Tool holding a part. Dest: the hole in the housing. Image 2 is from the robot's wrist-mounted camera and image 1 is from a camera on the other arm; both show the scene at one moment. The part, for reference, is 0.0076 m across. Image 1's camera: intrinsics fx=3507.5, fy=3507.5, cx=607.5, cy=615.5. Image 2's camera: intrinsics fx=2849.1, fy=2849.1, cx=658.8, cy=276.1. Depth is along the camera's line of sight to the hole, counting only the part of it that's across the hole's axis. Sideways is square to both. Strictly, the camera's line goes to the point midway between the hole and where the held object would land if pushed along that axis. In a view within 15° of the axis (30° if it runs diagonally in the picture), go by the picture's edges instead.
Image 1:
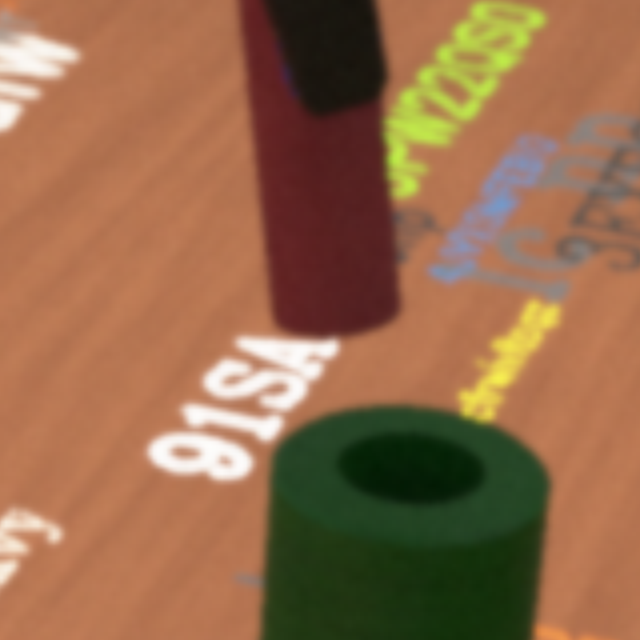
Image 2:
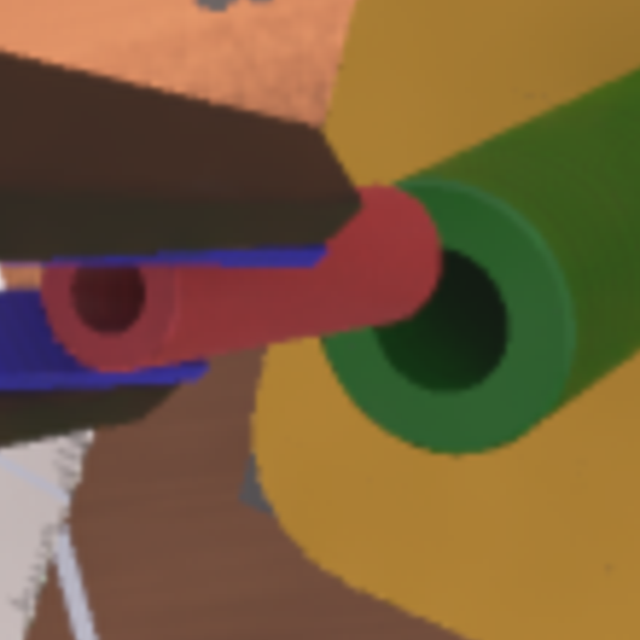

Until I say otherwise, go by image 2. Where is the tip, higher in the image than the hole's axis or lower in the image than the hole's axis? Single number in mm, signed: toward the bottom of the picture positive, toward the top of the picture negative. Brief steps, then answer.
Tip at (378, 253), hole at (439, 320)
Gap along the axis ≈ 8.2 mm
Pushed straight in, it lands at (441, 221)
Its miss has a component of 85.5 px toward the top of the picture
Scale that way ≈ 17.49 px/mm
Offset = 85.5 / 17.49 = 4.9 mm
Final answer: -4.9

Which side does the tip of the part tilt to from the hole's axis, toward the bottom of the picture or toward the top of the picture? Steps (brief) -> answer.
Tip at (378, 253)
20 mm back along its center line: (182, 281)
If it were straight, that would be at (194, 348)
The difference has a component of 64.5 px toward the top of the picture
At about 20.9 px/mm, that's 64.5 / 20.9 = 3.1 mm
Its rear end leans asin(3.1 / 20) = 9° that way, so its tip points toward the bottom of the picture
Final answer: down

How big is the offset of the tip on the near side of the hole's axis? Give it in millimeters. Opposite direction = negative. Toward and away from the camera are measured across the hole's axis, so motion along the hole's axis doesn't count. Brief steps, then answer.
Image 2: tip at (378, 253), hole at (439, 320)
Image 1: tip at (337, 312), hole at (411, 468)
Let g be the gap along the axis, d the offset away from image 2's camera, and s the offset downward in image 2
s ≈ -4.9 mm
In image 2 it looks 1.0 mm out along the axis: 0.49 g + 0.87 d + 0.03 s = 1.0
In image 1 it looks 8.6 mm out along the axis: 0.87 g - 0.48 d + 0.03 s = 8.6
Solving: g = 8.2 mm, d = -3.3 mm
Final answer: 3.3

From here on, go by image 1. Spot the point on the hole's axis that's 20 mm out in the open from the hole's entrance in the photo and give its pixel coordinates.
(438, 153)

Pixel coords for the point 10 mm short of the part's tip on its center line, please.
(320, 149)

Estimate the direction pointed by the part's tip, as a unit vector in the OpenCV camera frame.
[0.05, 0.88, 0.48]

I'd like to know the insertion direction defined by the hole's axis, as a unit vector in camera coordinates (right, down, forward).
[-0.10, 0.85, 0.52]

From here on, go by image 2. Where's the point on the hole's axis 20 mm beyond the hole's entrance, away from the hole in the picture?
(274, 417)

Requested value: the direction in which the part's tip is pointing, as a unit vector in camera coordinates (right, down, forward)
[0.38, -0.07, 0.92]

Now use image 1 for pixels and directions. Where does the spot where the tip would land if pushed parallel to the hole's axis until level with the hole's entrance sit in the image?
(328, 436)
